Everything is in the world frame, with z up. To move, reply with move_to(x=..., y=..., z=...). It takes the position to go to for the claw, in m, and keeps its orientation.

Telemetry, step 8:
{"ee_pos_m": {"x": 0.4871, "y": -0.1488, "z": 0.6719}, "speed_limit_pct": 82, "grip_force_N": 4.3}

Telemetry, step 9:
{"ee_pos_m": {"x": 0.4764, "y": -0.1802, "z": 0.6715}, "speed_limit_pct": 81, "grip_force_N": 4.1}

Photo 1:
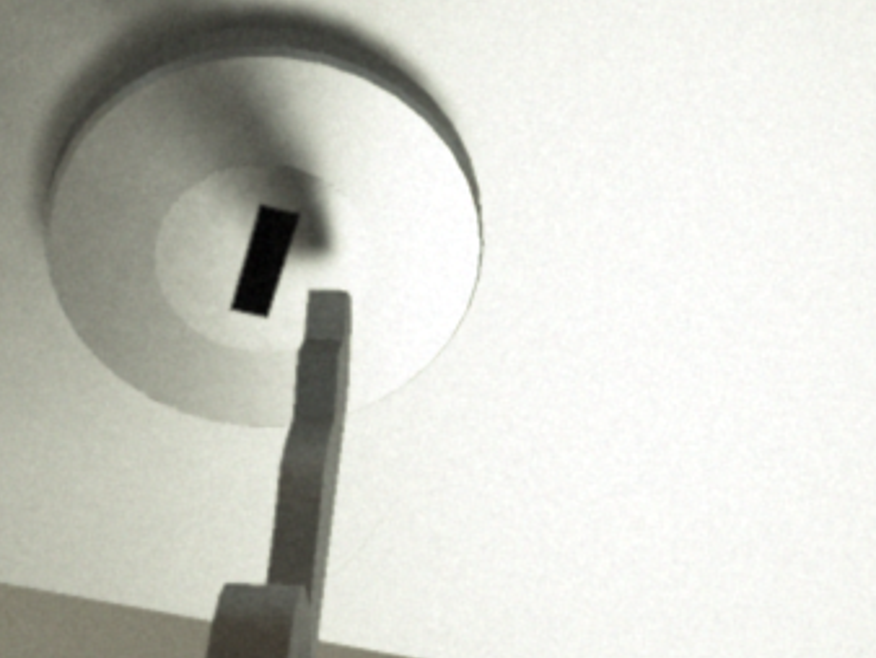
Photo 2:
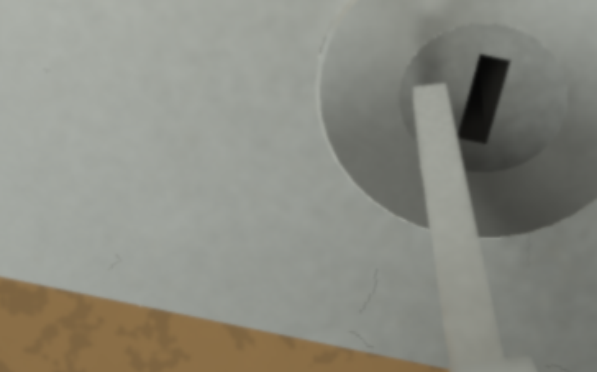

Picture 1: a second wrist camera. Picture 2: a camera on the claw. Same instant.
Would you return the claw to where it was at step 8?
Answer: move_to(x=0.4871, y=-0.1488, z=0.6719)
